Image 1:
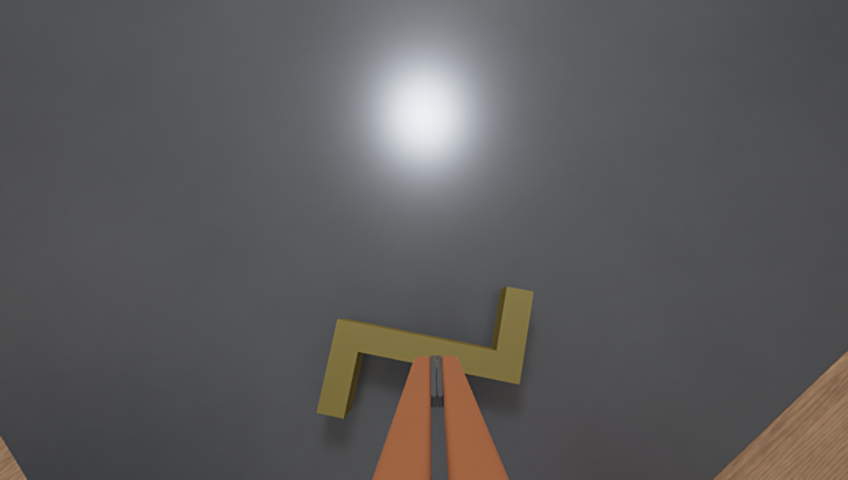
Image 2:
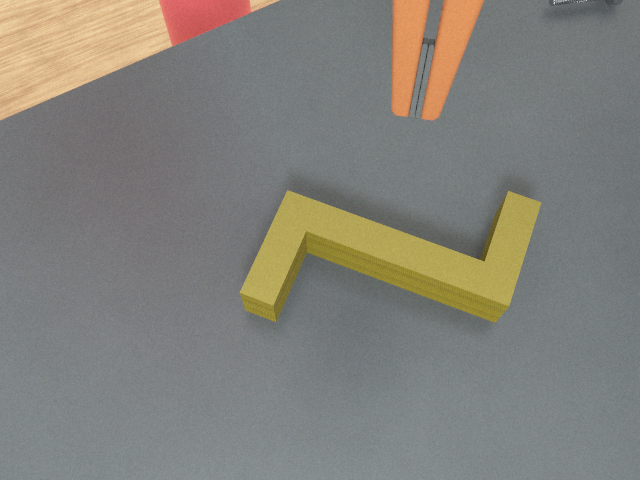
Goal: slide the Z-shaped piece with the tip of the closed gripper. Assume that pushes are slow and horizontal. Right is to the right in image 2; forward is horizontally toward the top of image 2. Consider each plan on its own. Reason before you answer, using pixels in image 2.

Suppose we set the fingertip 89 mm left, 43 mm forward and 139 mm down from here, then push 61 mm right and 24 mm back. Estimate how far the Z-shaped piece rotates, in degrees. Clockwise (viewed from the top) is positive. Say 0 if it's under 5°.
Center of mass: (391, 256)
Path: (207, 188) to (323, 230)
The line of the push goes through the center of mass.
That leaves almost no lever to turn it.
Answer: 0

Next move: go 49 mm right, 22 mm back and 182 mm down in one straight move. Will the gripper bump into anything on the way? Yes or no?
Path of the gripper's tip: (414, 114) to (463, 330)
Height above the table: 154 mm to -27 mm
After 131 mm, a finger hits the Z-shaped piece at (456, 282).
Answer: Yes
